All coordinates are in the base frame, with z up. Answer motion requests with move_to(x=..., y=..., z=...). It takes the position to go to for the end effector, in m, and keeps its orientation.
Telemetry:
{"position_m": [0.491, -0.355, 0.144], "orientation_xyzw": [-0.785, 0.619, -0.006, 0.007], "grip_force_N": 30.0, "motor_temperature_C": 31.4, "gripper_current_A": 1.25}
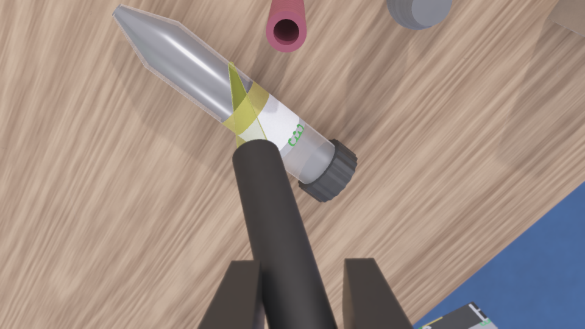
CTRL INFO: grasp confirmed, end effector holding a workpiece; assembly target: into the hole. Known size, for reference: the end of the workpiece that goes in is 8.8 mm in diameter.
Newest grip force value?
30.0 N

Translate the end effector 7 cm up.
move_to(x=0.491, y=-0.355, z=0.214)
